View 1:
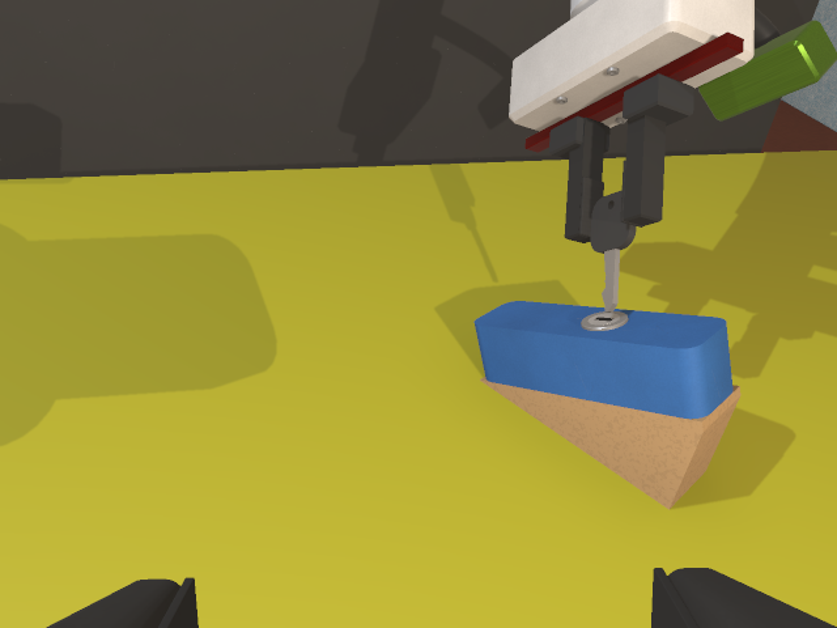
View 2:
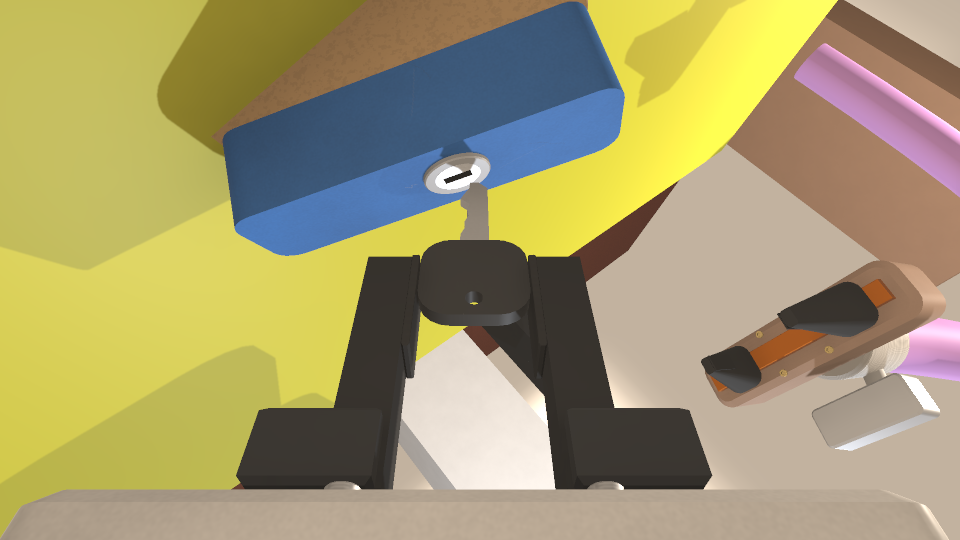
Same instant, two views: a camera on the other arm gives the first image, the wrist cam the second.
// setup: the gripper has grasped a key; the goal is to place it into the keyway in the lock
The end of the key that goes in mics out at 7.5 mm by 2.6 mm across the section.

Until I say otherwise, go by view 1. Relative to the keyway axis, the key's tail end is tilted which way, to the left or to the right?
Right
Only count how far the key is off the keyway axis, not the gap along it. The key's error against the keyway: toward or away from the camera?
Toward
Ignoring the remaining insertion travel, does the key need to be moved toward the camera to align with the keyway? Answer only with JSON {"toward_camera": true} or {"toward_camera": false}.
{"toward_camera": false}
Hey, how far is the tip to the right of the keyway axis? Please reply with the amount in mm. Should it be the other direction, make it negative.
2
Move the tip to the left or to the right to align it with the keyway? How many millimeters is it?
Left, 2 mm
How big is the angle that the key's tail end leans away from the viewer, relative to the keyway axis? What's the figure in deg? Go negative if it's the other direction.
31
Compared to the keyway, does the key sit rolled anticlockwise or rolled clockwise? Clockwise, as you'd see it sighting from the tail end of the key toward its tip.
Clockwise
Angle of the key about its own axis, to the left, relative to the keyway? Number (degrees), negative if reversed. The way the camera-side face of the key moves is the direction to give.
16
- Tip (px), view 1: [608, 311]
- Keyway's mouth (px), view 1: [604, 319]
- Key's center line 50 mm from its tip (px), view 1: [614, 198]
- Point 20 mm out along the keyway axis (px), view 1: [597, 275]
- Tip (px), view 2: [474, 186]
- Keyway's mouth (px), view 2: [458, 176]
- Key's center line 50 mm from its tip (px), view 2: [474, 314]
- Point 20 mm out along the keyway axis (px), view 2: [476, 238]
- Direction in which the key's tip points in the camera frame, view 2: [0.00, -0.67, 0.74]
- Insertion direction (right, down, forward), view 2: [-0.27, -0.91, 0.31]
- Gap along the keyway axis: 4 mm
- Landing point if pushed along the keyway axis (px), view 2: [470, 174]
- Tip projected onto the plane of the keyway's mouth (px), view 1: [610, 320]
